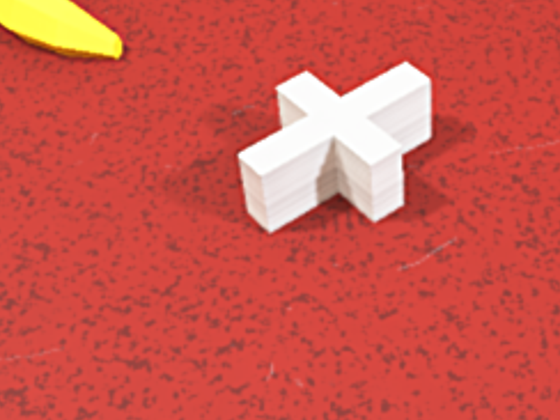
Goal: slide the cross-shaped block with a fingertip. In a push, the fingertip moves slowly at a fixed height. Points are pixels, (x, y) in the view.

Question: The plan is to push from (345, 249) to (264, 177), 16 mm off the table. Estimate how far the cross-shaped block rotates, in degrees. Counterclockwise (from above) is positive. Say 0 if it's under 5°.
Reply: -24
